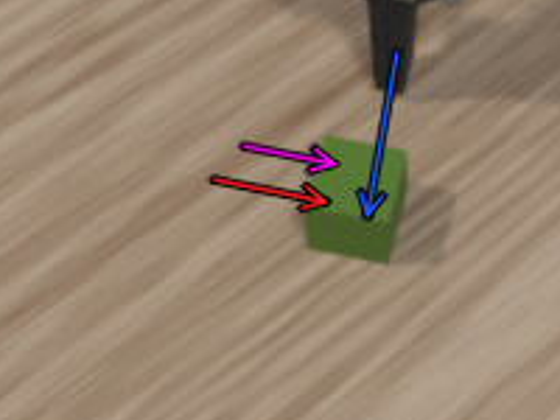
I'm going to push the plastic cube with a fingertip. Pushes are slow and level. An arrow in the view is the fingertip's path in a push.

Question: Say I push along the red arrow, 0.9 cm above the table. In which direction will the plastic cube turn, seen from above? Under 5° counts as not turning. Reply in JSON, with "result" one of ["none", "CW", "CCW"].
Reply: {"result": "none"}

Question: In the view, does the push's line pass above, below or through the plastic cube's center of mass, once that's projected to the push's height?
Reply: Through it

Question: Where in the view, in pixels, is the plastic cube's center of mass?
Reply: (356, 200)

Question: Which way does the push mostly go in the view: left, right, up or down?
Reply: right

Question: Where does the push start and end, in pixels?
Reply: From (213, 179) to (325, 201)
